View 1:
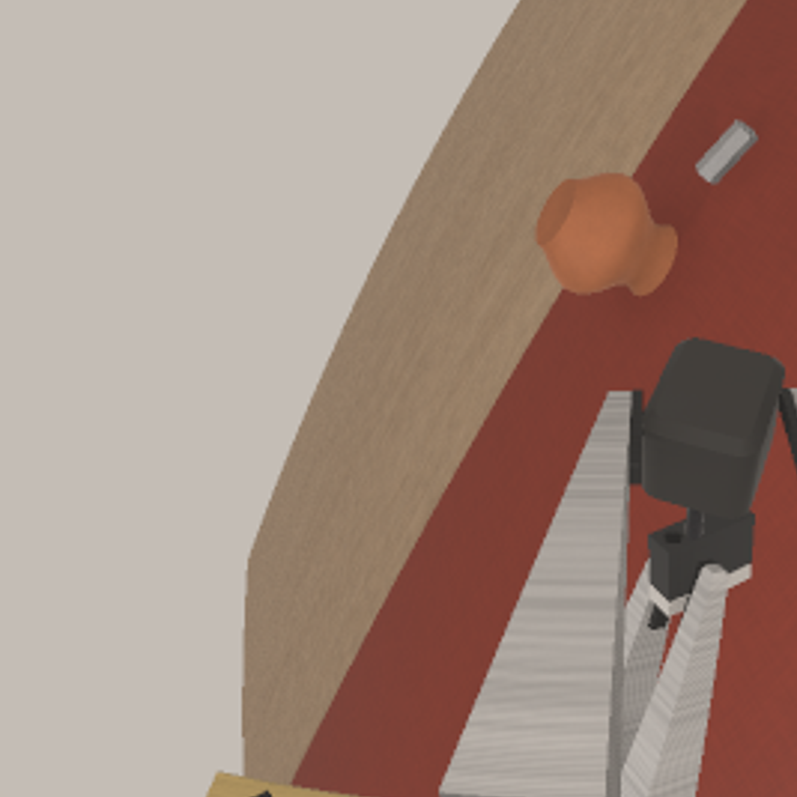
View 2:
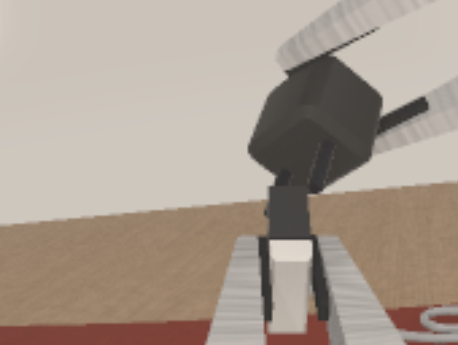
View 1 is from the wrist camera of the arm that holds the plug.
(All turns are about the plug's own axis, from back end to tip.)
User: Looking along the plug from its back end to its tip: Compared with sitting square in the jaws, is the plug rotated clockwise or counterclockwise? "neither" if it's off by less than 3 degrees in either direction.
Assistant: Clockwise
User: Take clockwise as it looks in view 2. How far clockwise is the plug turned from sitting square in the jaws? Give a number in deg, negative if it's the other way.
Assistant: -19
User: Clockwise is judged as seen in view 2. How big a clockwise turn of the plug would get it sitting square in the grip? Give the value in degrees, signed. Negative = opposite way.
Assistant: 19
